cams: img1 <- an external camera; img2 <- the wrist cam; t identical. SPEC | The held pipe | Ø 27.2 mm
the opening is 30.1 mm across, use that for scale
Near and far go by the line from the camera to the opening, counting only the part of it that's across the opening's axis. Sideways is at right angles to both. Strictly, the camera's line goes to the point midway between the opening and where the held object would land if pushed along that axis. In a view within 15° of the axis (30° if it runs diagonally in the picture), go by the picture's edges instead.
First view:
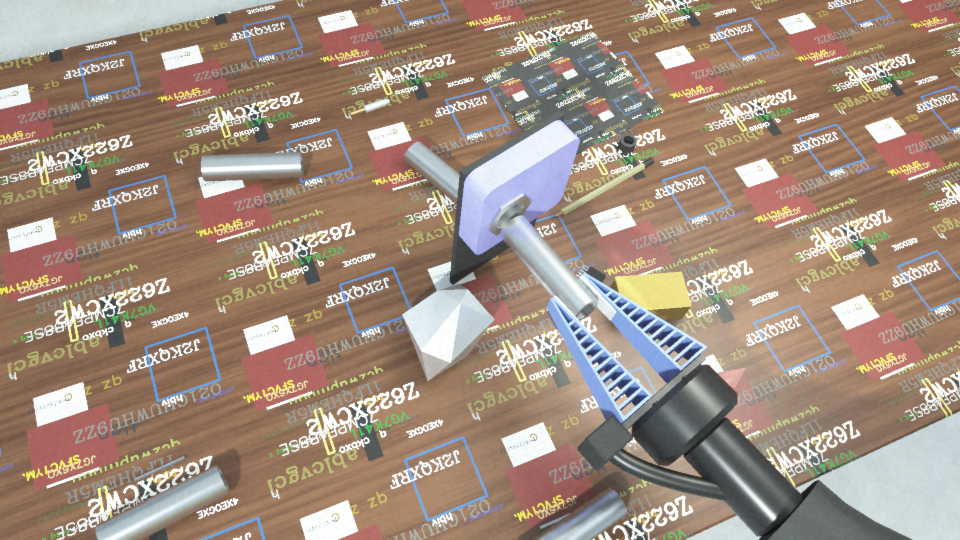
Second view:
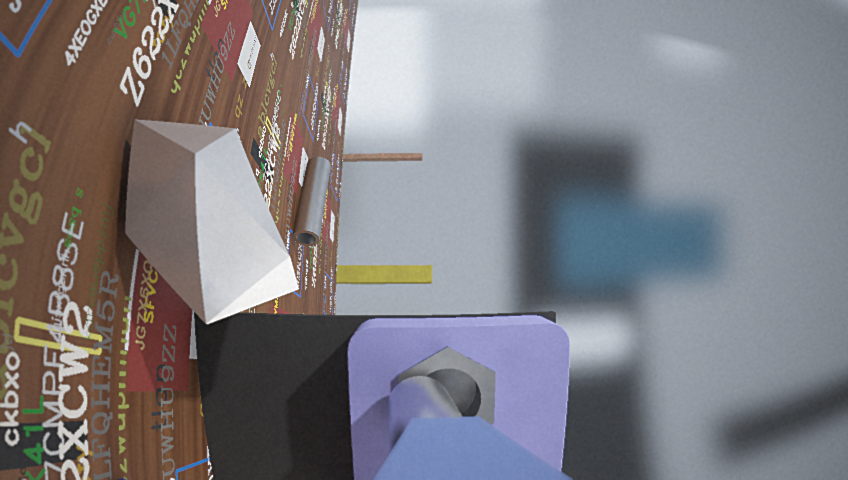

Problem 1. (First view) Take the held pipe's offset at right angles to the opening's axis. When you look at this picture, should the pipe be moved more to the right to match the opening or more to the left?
right
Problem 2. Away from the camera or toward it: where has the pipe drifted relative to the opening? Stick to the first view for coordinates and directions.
Away from it
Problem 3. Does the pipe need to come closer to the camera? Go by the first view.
Yes.
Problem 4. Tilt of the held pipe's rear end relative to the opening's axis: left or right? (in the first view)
left
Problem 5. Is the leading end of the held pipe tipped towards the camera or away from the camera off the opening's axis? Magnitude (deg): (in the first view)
away, 4.6 deg
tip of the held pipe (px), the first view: (512, 227)
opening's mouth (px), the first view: (510, 216)
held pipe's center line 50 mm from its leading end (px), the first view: (547, 267)
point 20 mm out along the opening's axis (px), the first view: (525, 232)
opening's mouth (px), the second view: (447, 400)
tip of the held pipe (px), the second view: (419, 406)
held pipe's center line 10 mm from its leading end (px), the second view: (421, 413)
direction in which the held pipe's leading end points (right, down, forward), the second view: [-0.09, 0.09, 0.99]
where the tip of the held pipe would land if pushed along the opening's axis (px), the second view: (419, 402)
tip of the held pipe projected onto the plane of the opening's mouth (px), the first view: (509, 223)
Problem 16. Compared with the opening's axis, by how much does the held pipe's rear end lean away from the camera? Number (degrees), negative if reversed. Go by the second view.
-2.9
